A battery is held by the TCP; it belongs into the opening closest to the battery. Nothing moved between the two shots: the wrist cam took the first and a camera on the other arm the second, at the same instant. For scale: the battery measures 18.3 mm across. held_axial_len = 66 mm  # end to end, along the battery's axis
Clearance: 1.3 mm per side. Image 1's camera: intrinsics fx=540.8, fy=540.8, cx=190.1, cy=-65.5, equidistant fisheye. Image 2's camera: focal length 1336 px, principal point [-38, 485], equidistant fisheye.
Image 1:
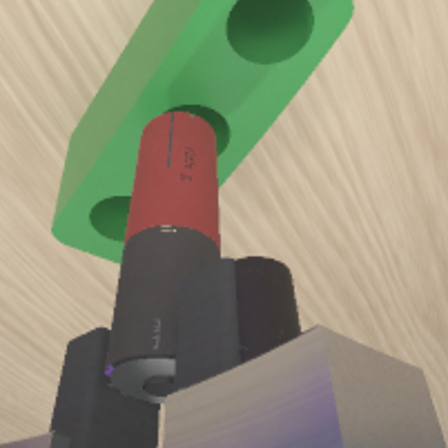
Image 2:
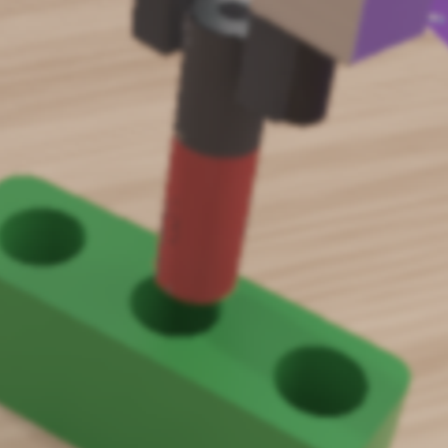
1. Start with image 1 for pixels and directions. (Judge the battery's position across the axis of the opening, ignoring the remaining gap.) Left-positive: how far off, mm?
3 mm

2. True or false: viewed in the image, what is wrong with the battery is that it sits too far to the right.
False

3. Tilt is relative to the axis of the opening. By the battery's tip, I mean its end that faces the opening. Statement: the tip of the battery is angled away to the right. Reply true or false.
true

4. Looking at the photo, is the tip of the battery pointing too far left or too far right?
It's pointing too far right.

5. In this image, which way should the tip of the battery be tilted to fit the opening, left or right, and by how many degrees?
Left, 4 degrees

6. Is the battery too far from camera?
No

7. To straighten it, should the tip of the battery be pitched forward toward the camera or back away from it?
The tip should be pitched forward toward the camera.

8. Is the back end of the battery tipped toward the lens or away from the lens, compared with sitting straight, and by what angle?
Toward the lens, 2°
